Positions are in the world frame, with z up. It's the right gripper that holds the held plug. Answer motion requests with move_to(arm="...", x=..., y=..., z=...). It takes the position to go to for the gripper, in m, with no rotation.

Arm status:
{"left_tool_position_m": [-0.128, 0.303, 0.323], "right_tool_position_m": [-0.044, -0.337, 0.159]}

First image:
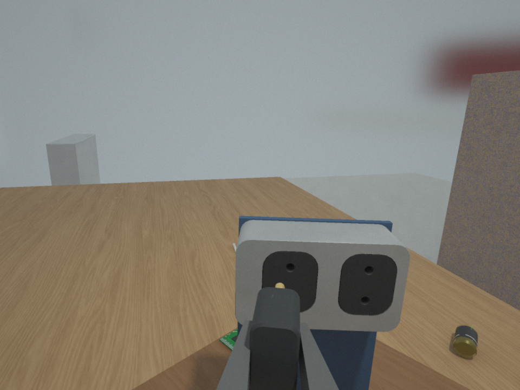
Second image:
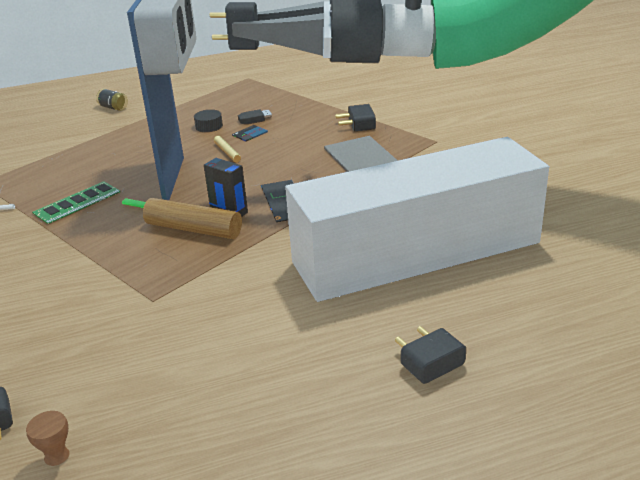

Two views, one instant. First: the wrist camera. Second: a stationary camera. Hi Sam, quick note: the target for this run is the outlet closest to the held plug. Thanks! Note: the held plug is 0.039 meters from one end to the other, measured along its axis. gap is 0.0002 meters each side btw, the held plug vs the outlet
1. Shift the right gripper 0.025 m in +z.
move_to(arm="right", x=-0.044, y=-0.337, z=0.184)
